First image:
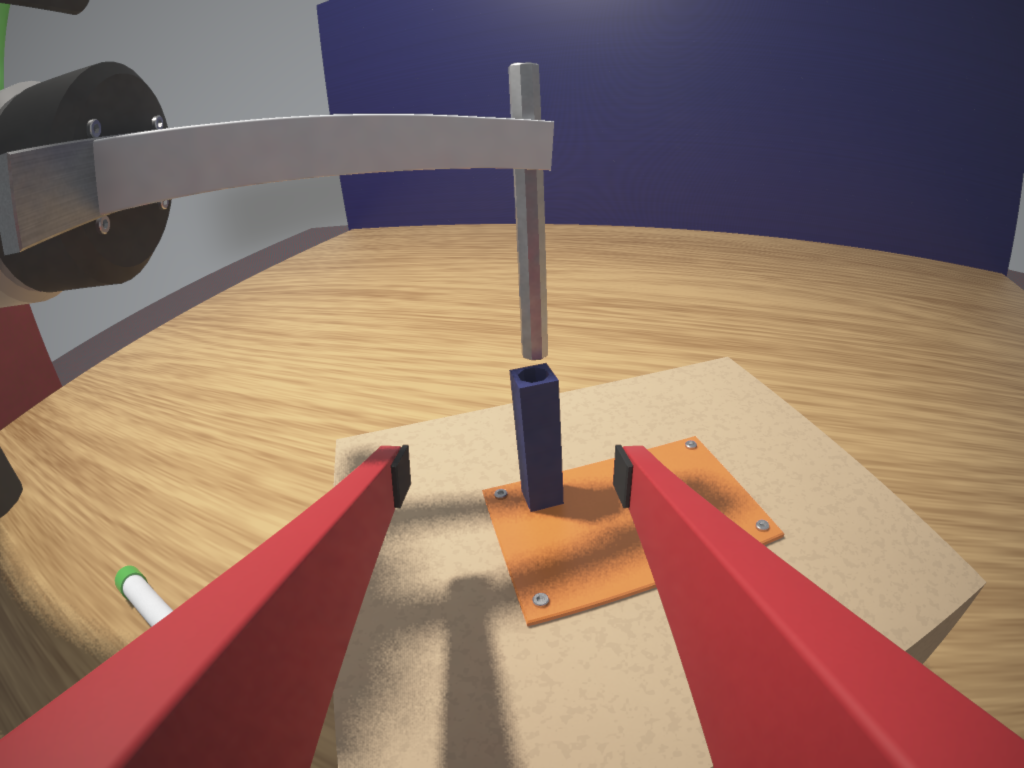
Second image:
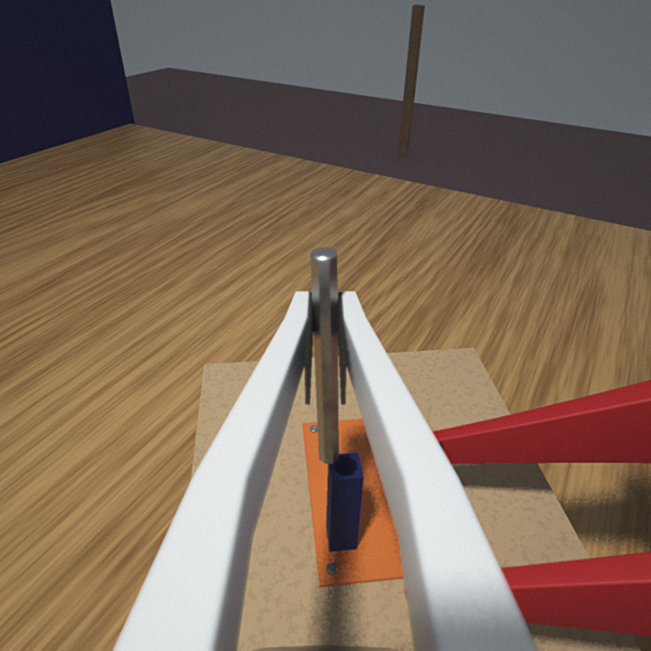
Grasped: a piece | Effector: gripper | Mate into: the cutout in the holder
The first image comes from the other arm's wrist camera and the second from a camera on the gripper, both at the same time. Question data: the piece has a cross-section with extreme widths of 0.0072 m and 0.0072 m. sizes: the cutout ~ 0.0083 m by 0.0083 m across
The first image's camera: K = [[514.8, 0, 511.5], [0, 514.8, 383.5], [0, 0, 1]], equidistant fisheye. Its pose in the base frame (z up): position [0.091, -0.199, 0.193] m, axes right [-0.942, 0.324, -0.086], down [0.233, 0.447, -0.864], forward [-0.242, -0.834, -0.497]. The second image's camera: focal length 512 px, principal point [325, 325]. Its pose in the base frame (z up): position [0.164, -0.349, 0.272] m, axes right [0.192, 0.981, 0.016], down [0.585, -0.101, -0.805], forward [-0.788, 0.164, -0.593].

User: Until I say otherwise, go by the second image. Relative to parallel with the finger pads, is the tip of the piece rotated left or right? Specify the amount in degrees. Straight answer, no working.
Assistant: right, 1 degree

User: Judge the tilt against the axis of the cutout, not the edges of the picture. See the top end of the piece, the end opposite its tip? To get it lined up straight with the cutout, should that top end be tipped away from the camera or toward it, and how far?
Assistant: Toward the camera, 2 degrees.

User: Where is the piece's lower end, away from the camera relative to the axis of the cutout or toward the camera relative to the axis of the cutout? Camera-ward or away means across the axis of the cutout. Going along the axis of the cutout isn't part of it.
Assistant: away

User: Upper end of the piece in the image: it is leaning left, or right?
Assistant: left

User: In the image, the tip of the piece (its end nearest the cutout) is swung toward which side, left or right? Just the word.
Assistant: right
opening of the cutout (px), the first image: [533, 374]
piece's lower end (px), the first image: [534, 355]
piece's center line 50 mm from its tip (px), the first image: [528, 178]
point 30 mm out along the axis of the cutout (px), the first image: [525, 272]
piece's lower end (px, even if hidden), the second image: [328, 456]
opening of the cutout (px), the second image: [345, 465]
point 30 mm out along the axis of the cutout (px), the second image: [349, 405]
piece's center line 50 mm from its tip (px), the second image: [326, 342]
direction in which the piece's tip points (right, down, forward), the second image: [0.02, 0.83, 0.56]
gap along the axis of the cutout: 3 mm
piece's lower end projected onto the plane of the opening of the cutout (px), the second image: [328, 461]
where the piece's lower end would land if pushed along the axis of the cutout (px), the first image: [535, 364]

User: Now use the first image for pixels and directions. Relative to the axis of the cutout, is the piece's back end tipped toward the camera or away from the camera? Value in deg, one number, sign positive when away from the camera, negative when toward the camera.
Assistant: 2

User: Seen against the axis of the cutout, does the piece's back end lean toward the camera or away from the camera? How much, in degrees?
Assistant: away, 2 degrees
